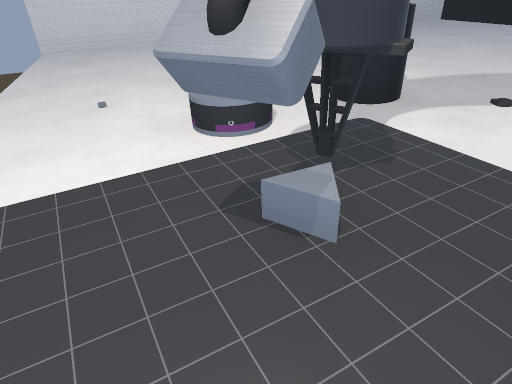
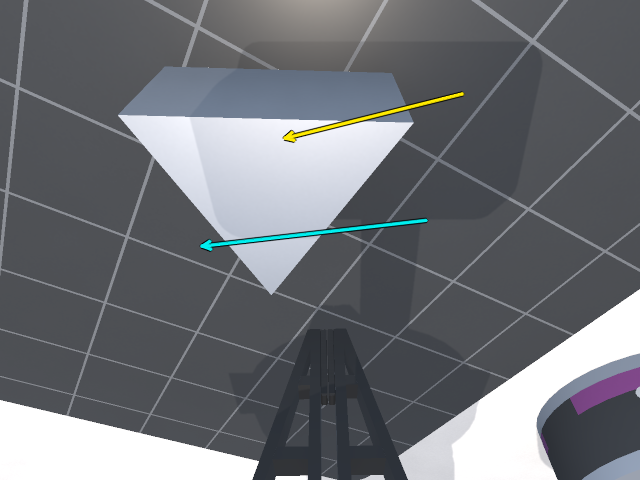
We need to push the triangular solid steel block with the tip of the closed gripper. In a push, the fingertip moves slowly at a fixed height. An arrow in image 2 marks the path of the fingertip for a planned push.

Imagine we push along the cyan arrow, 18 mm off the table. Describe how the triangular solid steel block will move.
It slides, and turns clockwise by about 40° (seen from above).

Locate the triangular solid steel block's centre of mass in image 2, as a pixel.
(274, 157)
